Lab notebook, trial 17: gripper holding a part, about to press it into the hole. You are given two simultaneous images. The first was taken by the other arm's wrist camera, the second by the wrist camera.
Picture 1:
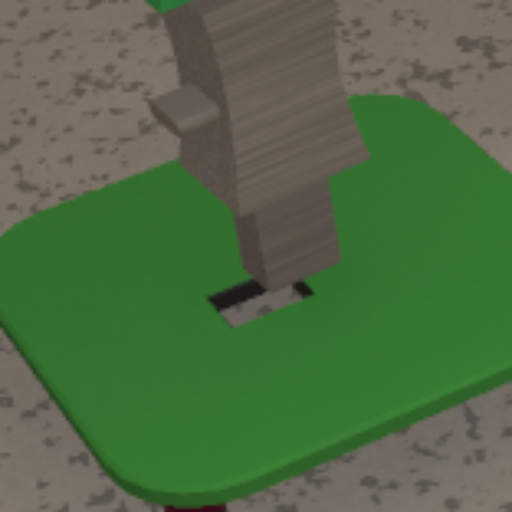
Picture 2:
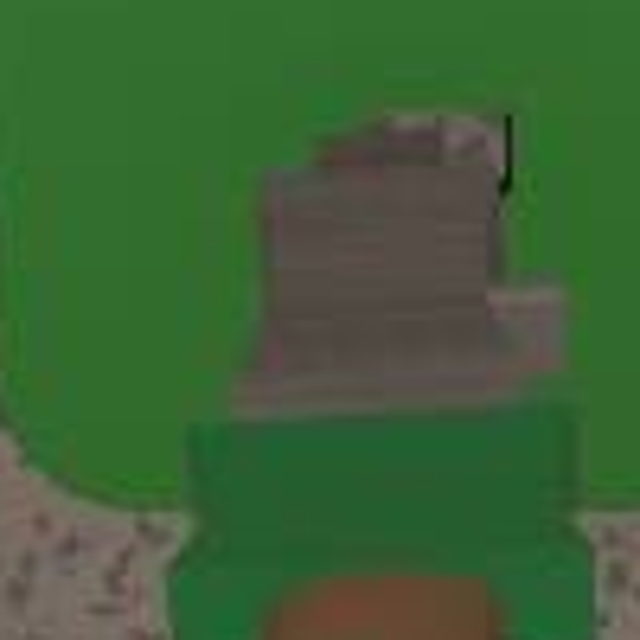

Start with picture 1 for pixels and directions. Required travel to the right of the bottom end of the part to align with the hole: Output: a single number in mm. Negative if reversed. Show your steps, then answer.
Tip at (292, 267), hole at (260, 295)
Gap along the axis ≈ 1.5 mm
Pushed straight in, it lands at (294, 281)
Its miss has a component of 36.5 px to the right
Scale that way ≈ 11.73 px/mm
Offset = 36.5 / 11.73 = 3.1 mm
Answer: -3.1

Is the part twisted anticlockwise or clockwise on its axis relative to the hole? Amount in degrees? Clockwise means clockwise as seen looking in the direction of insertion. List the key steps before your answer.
Across its tip, its midline runs from (256, 283) to (327, 250)
Matched to the hole, that would run from (255, 282) to (329, 251)
So it's rolled about 4° anticlockwise
Answer: 4° anticlockwise

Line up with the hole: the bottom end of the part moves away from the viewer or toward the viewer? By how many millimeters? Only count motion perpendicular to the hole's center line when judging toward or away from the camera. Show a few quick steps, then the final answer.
Picture 1: tip at (292, 267), hole at (260, 295)
Picture 2: tip at (383, 166), hole at (441, 154)
Let g be the gap along the axis, d the offset away from picture 1's camera, and s the offset to the right in picture 1
s ≈ 3.1 mm
In picture 1 it looks 1.9 mm out along the axis: 0.81 g + 0.58 d - 0.01 s = 1.9
In picture 2 it looks 0.5 mm out along the axis: 0.44 g + 0.82 d - 0.36 s = 0.5
Solving: g = 1.6 mm, d = 1.1 mm
Answer: 1.1 mm toward
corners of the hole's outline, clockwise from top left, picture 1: (208, 297), (286, 266), (312, 293), (233, 326)
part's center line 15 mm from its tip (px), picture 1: (266, 119)
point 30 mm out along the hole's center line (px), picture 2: (456, 447)
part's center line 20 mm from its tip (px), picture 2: (383, 350)
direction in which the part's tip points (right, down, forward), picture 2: [0.00, -0.40, 0.91]
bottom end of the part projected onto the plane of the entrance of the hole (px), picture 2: (383, 154)
